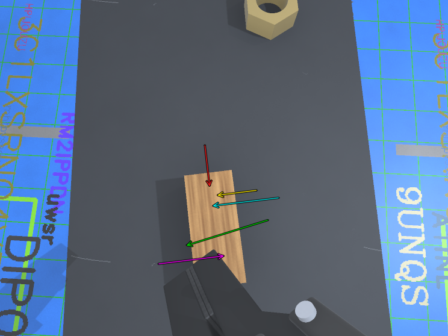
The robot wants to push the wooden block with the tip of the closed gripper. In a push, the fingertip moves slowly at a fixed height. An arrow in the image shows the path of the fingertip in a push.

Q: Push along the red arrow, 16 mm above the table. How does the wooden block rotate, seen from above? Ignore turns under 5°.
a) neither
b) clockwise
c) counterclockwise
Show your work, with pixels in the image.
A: The push goes from (204, 145) to (209, 185).
In the image, it goes mostly down.
The center of mass is at (214, 227).
The push's line passes through the center of mass.
Pushing down, through the center of mass, slides it with almost no turn.
Answer: a
